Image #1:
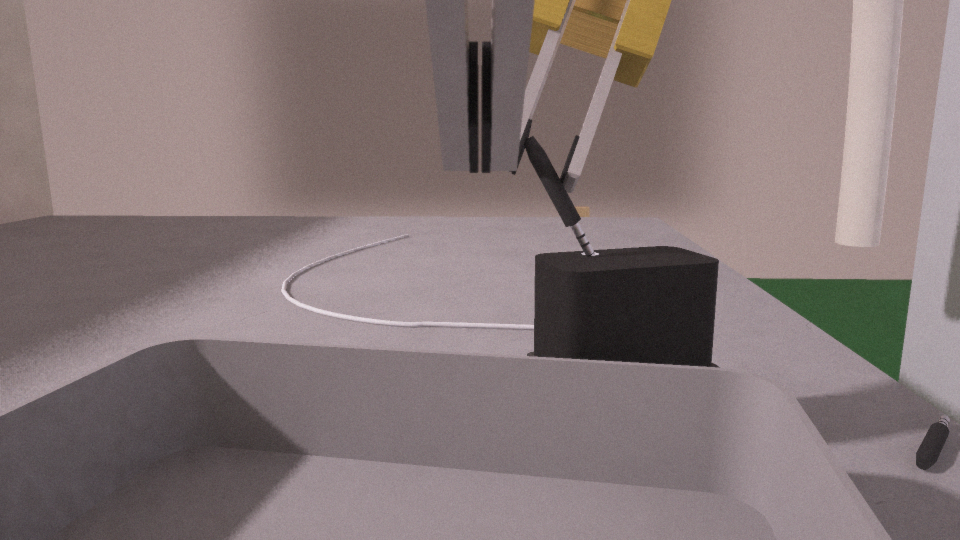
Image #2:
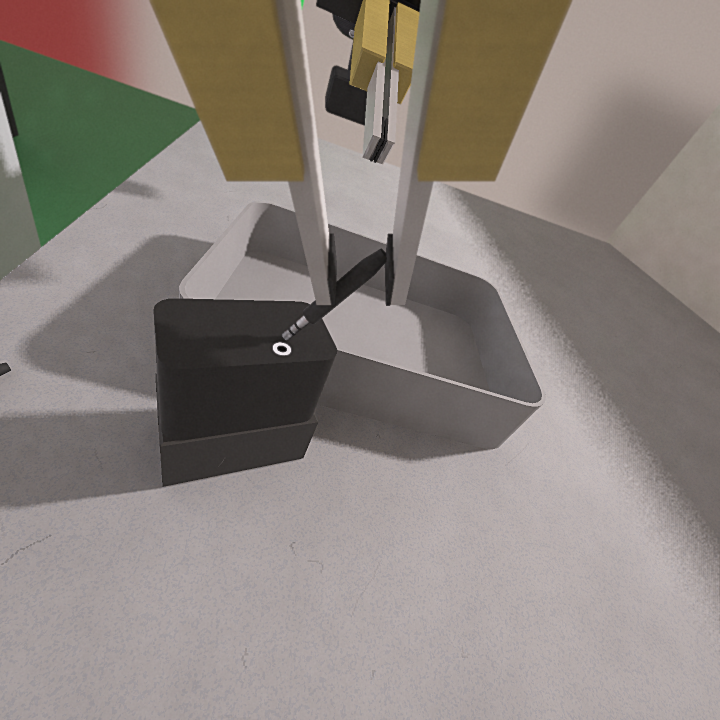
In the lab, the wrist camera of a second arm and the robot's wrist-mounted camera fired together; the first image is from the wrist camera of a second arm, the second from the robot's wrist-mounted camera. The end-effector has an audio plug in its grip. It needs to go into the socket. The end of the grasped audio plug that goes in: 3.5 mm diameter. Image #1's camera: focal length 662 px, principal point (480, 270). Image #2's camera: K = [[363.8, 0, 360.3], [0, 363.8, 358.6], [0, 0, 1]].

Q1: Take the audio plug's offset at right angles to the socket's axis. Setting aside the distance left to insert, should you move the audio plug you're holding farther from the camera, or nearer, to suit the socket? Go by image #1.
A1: Farther
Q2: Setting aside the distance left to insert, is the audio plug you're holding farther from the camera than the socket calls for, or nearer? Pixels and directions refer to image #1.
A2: Nearer
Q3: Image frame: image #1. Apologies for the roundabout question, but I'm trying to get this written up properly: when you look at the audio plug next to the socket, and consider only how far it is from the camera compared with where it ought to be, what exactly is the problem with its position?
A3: It's too close to the camera
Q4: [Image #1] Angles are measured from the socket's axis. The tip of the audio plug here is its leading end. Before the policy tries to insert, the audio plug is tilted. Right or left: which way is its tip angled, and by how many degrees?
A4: Right, 28.9 degrees
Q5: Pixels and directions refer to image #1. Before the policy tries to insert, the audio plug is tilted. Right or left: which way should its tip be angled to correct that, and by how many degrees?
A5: Left, 28.9 degrees
